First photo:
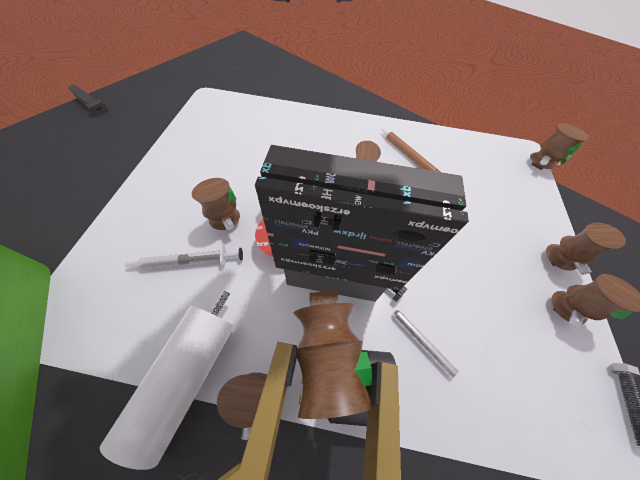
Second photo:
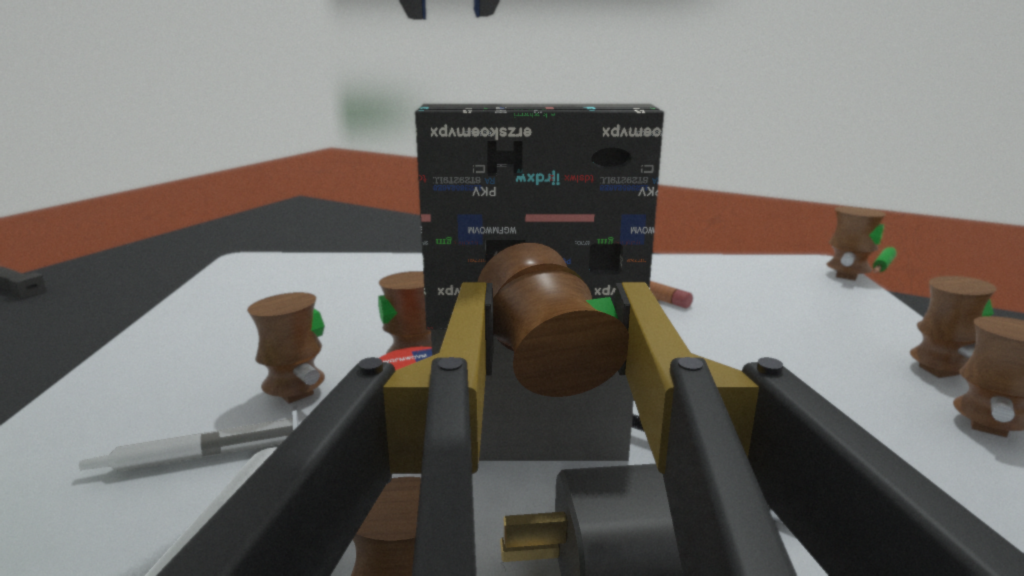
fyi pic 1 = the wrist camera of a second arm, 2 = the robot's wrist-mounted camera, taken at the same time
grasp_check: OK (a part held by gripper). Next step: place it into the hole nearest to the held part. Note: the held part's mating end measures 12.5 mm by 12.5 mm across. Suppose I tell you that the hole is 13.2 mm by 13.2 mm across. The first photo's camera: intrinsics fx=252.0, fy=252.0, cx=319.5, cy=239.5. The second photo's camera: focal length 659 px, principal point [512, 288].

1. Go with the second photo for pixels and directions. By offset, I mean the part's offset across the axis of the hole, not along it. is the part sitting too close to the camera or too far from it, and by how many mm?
too close to the camera, 1.1 mm
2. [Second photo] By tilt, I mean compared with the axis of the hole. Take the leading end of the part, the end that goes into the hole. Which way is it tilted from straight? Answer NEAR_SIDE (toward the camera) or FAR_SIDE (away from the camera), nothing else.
NEAR_SIDE
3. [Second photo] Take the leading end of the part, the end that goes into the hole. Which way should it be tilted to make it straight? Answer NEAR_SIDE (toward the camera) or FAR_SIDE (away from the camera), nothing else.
FAR_SIDE
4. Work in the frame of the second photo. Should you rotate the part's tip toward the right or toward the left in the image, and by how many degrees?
Toward the right, 17°
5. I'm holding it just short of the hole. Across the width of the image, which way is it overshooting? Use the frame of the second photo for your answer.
To the right.
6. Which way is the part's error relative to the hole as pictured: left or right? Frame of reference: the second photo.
Right
